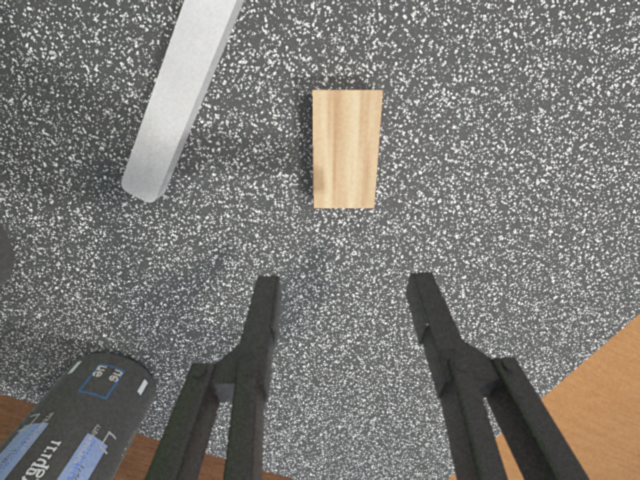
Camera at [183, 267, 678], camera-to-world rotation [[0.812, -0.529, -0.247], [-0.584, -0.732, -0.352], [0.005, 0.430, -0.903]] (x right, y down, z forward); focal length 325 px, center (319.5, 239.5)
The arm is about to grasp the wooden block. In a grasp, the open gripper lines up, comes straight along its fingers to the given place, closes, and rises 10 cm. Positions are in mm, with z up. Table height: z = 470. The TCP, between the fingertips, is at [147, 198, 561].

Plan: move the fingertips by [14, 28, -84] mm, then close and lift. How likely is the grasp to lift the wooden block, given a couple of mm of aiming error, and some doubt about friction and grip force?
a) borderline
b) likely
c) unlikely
a

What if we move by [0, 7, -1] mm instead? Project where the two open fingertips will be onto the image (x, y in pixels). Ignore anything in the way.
[270, 273] and [398, 270]

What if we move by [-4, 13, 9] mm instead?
[250, 281] and [387, 278]
